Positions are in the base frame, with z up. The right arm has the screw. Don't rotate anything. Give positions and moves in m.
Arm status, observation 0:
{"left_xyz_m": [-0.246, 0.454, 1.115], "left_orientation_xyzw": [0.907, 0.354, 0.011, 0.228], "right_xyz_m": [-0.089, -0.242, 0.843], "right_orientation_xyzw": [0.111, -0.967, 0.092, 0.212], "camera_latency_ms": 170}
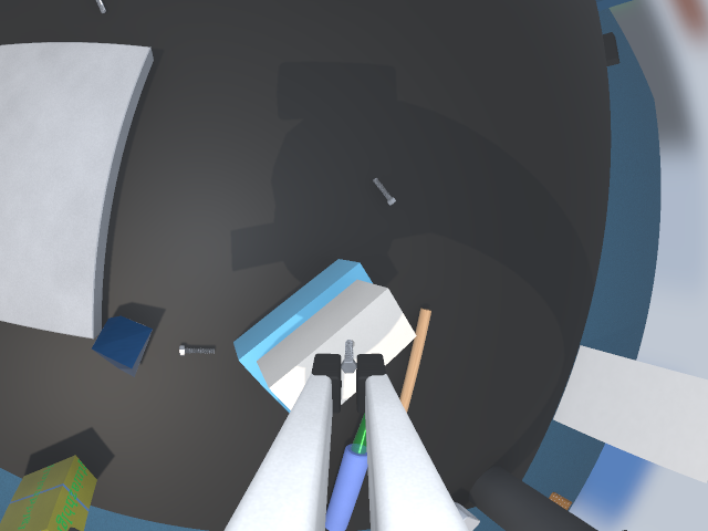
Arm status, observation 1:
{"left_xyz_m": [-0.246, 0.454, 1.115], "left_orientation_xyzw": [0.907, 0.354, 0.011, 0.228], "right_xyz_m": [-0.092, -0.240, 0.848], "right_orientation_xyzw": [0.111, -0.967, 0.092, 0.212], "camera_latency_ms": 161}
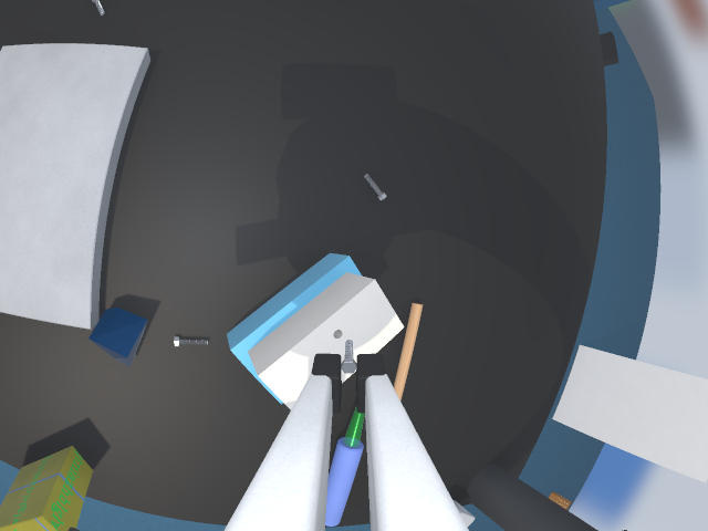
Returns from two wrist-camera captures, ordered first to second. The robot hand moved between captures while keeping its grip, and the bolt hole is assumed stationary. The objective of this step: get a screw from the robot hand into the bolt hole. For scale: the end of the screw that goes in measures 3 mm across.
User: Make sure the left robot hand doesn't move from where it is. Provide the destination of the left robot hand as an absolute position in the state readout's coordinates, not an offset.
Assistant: [-0.246, 0.454, 1.115]

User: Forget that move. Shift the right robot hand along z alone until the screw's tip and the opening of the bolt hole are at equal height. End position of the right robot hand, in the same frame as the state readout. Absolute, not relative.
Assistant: [-0.092, -0.240, 0.837]
